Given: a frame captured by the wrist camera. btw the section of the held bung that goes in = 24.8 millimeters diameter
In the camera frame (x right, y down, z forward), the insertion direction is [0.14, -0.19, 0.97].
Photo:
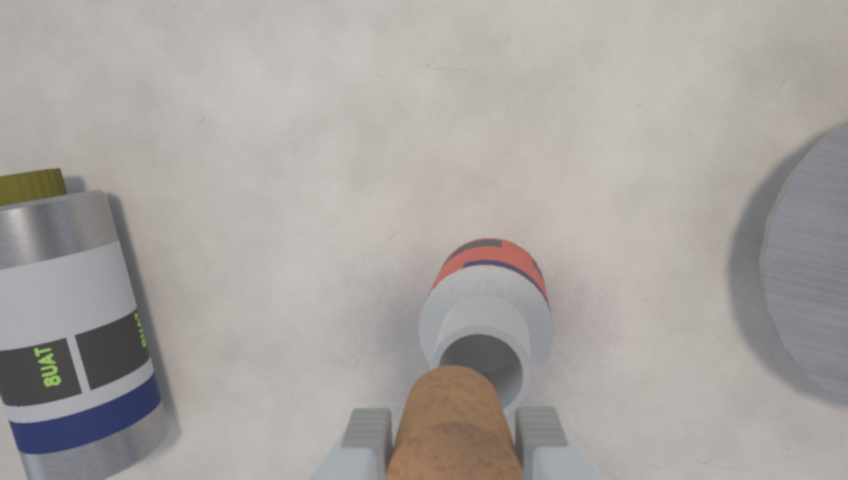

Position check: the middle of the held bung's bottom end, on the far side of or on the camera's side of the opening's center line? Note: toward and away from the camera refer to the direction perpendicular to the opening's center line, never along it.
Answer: camera's side
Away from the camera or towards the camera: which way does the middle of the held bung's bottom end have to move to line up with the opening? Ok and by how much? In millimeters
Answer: away, 4.8 mm
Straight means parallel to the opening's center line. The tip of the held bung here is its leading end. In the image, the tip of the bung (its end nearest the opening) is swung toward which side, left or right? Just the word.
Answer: left
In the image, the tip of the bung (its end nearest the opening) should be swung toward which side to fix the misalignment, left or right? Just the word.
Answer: right
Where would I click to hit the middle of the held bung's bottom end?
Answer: (452, 409)
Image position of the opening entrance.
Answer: (480, 374)
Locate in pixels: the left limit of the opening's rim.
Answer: (438, 366)
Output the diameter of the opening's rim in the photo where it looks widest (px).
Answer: 86 px
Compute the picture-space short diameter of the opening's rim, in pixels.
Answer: 79 px
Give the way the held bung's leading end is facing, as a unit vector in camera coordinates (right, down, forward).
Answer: [0.04, -0.19, 0.98]
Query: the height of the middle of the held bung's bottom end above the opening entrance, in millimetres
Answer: 34.0 mm
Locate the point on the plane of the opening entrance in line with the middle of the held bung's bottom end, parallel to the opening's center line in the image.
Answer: (463, 356)
